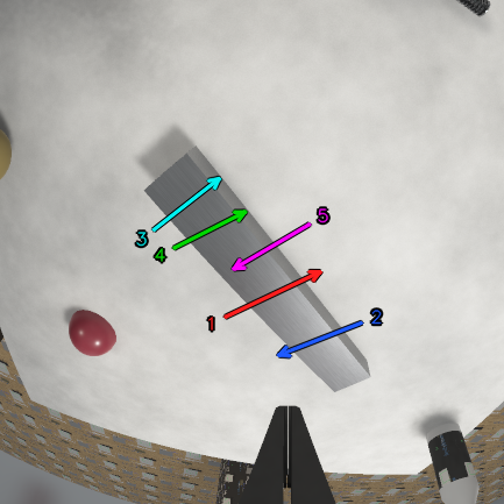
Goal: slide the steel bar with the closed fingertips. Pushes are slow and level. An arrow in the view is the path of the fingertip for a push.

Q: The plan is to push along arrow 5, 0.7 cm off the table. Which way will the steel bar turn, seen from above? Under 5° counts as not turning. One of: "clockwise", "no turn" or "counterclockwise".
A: counterclockwise
